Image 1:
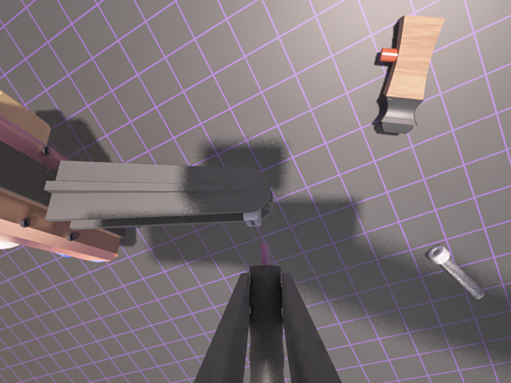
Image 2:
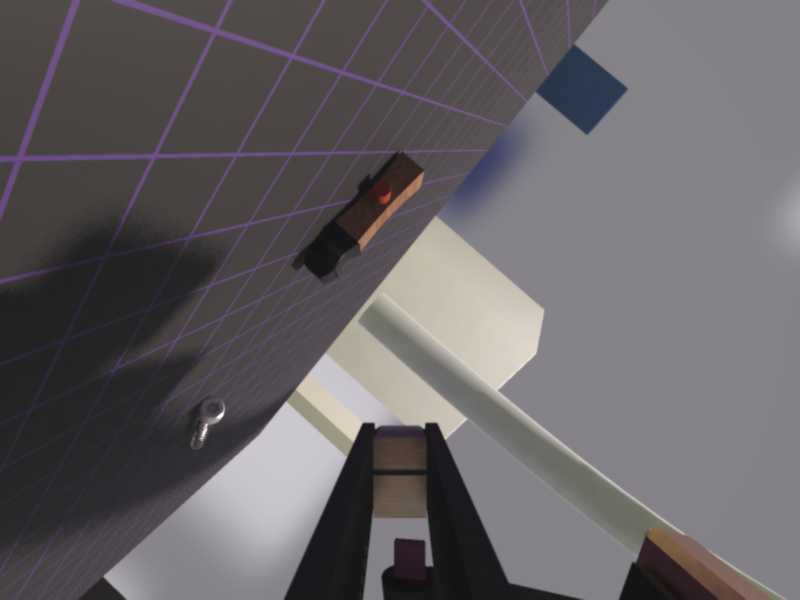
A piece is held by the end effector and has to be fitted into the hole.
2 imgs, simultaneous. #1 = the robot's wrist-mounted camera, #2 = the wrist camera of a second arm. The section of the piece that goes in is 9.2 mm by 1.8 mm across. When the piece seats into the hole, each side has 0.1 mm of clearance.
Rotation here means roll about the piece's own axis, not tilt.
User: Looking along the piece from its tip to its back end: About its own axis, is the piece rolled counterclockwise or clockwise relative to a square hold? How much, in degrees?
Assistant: Clockwise, 15°
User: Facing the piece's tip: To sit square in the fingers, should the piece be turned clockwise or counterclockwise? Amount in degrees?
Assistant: Counterclockwise, 15°
